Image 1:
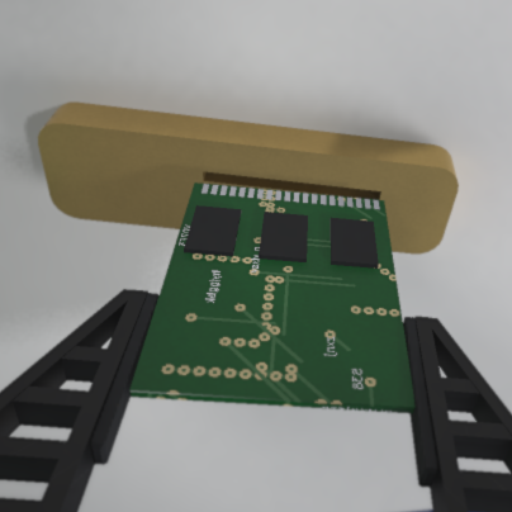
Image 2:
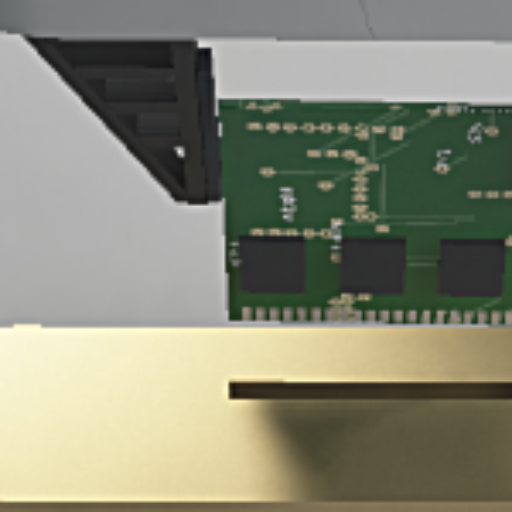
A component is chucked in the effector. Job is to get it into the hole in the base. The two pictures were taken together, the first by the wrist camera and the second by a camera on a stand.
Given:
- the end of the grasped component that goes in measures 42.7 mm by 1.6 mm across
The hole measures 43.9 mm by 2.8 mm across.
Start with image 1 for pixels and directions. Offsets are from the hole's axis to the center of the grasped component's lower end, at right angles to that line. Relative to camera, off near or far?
Near

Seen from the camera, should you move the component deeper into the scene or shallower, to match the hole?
Deeper

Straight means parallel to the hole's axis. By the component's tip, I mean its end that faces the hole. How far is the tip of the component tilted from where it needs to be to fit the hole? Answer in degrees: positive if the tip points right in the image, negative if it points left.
-2°

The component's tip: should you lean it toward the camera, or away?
toward

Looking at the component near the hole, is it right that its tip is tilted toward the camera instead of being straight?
No
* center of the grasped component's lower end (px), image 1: (290, 194)
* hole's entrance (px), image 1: (292, 186)
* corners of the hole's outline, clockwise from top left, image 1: (202, 171), (381, 191), (379, 200), (203, 180)
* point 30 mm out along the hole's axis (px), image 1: (282, 271)
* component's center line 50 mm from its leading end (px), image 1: (277, 372)
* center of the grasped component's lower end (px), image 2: (375, 319)
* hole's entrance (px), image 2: (377, 390)
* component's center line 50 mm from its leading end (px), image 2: (381, 129)
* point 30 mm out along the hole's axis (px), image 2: (374, 294)
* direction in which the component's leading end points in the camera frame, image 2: [-0.06, 0.47, 0.88]
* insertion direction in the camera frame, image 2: [-0.03, 0.43, 0.90]
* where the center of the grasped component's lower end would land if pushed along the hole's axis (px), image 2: (376, 354)
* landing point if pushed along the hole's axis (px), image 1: (294, 166)

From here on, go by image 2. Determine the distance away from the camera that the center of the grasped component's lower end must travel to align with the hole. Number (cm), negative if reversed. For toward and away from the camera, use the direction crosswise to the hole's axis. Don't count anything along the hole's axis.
-0.6

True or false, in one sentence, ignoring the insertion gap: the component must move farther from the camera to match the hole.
False, it must not move farther from the camera.
